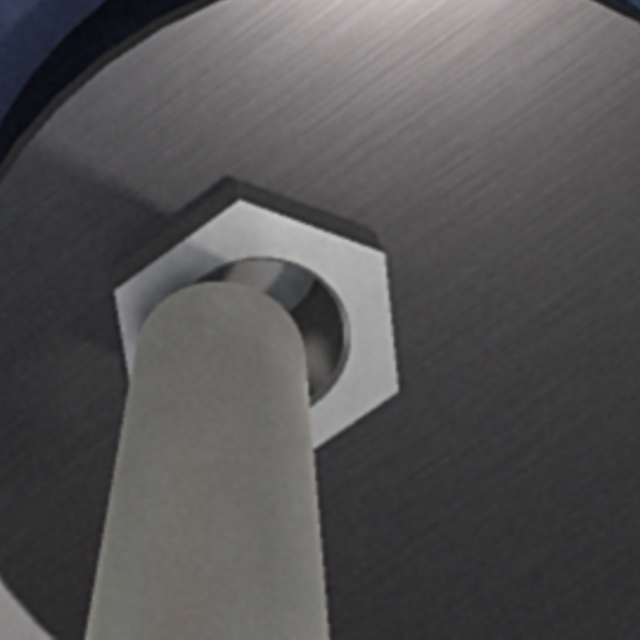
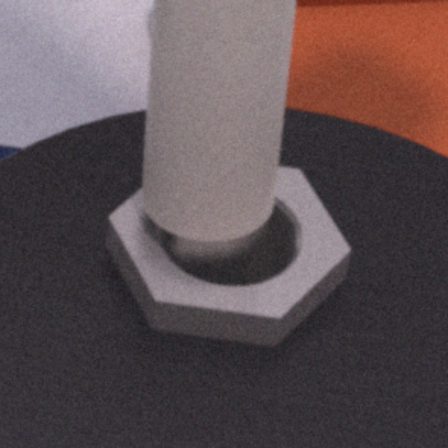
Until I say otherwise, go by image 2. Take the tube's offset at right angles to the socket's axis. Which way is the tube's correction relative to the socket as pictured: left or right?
Right
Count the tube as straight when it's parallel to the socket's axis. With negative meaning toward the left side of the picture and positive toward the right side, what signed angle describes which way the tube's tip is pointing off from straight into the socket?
+2°
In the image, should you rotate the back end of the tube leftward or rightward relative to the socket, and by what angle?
Rightward, 2°
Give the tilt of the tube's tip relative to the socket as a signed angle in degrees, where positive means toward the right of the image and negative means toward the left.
+2°
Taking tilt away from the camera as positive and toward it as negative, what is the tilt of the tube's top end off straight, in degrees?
+5°
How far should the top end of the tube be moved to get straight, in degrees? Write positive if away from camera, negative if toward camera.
-5°
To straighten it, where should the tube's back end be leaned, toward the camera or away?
It should be leaned toward the camera.
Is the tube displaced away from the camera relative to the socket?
Yes
